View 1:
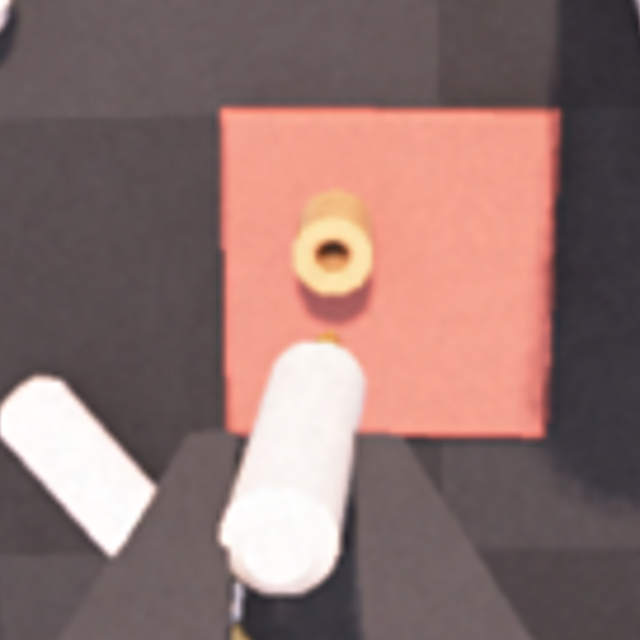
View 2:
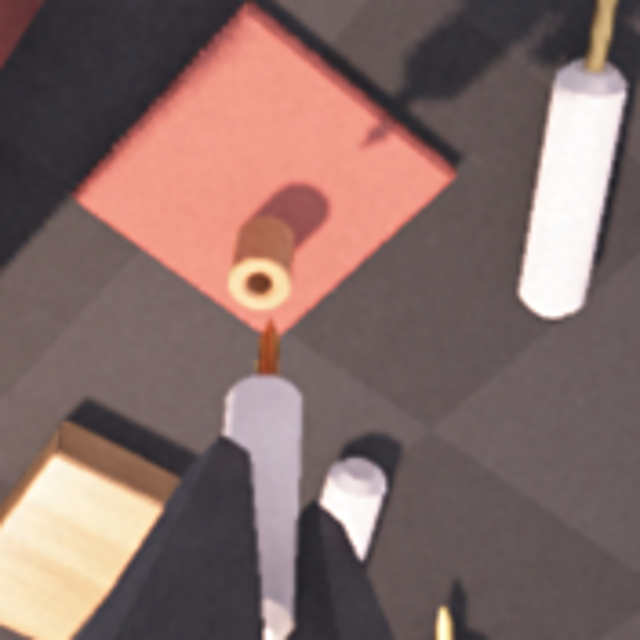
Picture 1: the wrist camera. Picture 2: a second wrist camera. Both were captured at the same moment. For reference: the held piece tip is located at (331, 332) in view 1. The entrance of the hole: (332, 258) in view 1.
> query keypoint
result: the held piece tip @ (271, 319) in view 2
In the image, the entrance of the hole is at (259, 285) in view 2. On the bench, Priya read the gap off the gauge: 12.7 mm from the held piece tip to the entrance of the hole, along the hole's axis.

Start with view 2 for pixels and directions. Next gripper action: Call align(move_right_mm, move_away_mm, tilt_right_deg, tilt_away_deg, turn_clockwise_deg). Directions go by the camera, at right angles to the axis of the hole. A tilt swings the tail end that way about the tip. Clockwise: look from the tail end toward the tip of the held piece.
align(-2.2, 3.5, -1, -3, 0)
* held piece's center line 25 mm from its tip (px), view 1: (309, 417)
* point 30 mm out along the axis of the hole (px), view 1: (323, 356)
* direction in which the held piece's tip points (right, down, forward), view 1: [0.08, -0.31, 0.95]
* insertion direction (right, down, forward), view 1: [0.02, -0.34, 0.94]
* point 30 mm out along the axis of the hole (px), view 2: (242, 419)
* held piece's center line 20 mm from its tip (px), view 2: (263, 420)
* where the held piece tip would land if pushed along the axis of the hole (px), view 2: (277, 267)
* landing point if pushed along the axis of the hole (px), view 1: (334, 292)
